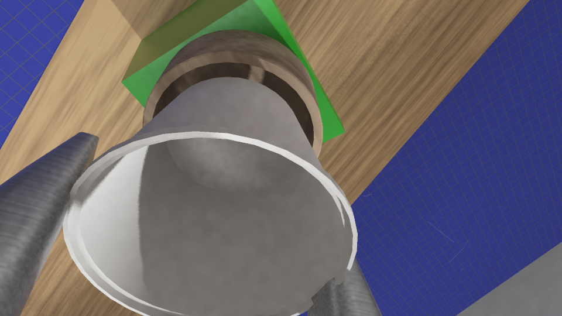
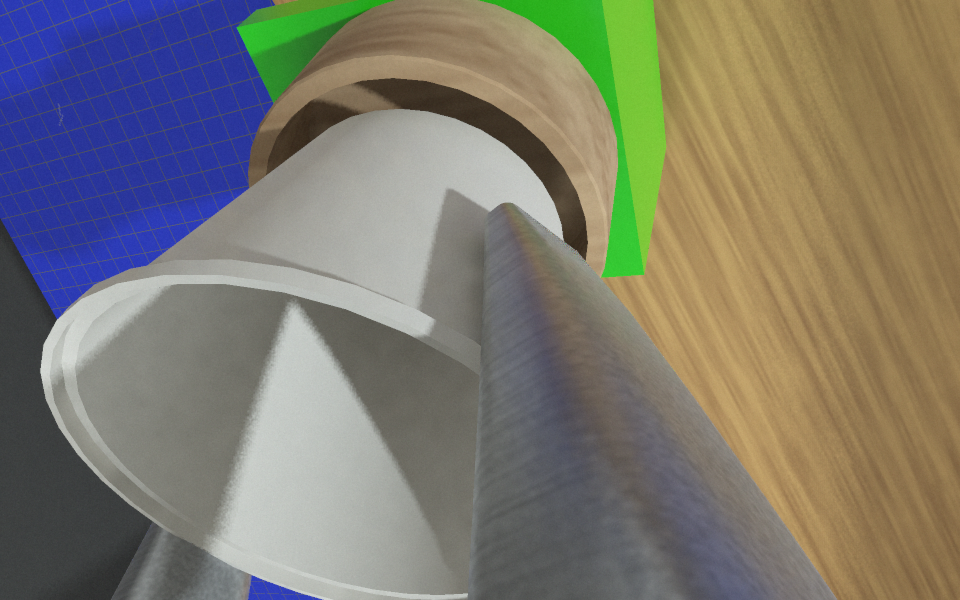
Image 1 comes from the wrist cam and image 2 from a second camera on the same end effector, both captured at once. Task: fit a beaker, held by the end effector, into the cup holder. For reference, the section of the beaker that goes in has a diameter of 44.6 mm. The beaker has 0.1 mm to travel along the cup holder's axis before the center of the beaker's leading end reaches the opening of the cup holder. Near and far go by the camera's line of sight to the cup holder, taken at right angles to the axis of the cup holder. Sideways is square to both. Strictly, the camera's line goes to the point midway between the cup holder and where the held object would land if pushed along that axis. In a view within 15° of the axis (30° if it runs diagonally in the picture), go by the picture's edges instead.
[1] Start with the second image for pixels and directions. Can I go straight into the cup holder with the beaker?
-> Yes. It's lined up and straight, so guide it straight in.
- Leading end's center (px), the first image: [232, 141]
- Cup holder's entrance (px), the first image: [234, 139]
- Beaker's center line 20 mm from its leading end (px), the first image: [226, 179]
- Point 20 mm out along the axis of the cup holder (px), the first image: [228, 177]
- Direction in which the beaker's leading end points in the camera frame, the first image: [-0.02, -0.58, 0.82]
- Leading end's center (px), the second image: [424, 237]
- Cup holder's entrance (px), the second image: [422, 233]
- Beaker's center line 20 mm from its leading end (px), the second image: [386, 324]
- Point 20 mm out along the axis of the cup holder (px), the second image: [384, 321]
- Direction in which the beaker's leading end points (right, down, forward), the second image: [0.21, -0.67, 0.71]
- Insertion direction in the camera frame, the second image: [0.21, -0.67, 0.71]
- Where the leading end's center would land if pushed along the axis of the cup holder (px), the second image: [424, 236]
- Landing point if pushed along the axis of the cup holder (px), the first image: [232, 141]

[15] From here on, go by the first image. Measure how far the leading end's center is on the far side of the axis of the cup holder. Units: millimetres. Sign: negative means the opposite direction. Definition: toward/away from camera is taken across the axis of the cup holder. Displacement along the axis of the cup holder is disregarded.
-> +0.5
